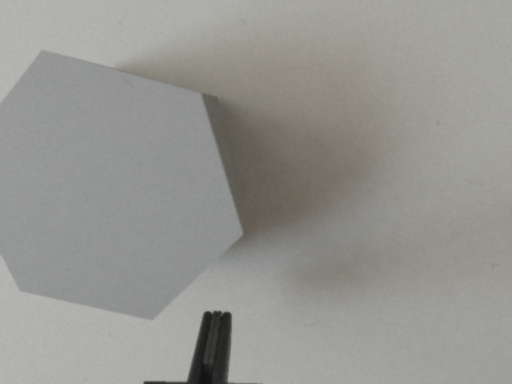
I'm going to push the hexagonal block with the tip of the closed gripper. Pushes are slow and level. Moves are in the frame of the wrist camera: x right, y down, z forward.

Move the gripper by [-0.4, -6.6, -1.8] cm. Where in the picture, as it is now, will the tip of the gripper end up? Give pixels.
[200, 153]

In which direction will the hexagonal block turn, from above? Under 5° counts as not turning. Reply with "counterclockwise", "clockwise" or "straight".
counterclockwise
